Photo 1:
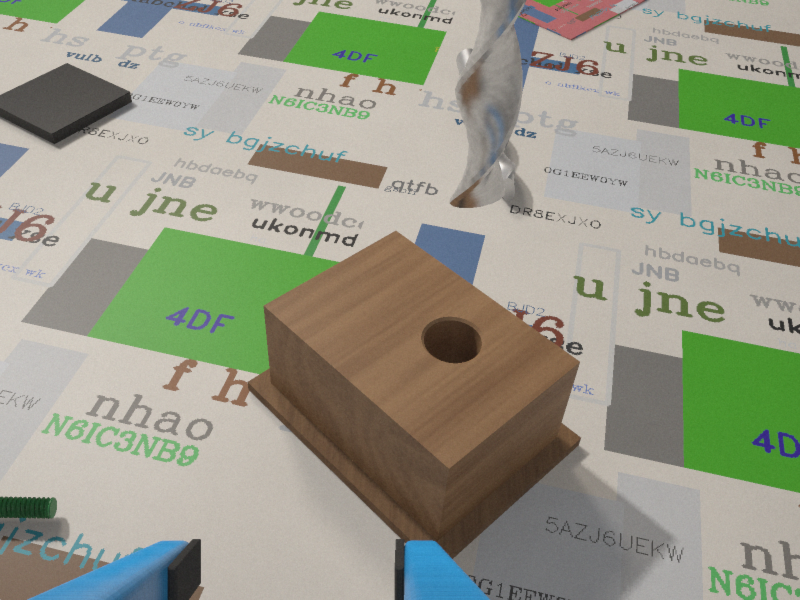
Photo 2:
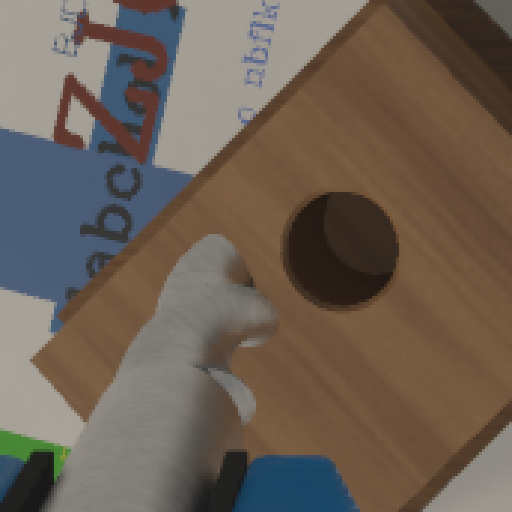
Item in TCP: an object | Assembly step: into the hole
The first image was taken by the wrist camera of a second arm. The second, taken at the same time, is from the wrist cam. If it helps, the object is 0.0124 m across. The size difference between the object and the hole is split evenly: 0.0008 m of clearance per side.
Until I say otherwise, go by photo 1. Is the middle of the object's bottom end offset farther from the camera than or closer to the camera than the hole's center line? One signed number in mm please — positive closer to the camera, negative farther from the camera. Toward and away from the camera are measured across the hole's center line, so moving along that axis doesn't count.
-4.8

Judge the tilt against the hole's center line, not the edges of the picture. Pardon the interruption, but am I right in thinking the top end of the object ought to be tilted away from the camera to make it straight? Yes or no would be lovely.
Yes

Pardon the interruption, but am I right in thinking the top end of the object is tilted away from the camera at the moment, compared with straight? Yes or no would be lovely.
No

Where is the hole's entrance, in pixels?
(453, 339)

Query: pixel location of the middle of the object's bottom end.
(477, 197)

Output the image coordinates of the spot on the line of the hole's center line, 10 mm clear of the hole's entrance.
(457, 309)

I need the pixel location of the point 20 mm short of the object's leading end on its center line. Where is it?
(485, 123)

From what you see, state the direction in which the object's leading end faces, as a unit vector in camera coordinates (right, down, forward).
[-0.01, 0.60, 0.80]

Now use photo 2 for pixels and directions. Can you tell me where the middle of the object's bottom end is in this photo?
(228, 289)

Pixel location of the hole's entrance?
(341, 249)

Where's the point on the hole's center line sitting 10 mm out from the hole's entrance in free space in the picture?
(325, 262)

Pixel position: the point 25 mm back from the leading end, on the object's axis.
(204, 348)

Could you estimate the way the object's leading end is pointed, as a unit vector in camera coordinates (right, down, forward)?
[0.00, 0.00, 1.00]

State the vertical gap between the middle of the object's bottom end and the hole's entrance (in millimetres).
38.9

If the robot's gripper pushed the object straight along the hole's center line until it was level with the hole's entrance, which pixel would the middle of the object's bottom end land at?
(304, 236)

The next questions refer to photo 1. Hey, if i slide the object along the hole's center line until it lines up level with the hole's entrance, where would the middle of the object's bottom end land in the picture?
(458, 325)

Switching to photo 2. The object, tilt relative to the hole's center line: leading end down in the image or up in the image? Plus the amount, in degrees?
3° up

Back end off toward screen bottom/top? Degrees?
Toward screen bottom, 3°
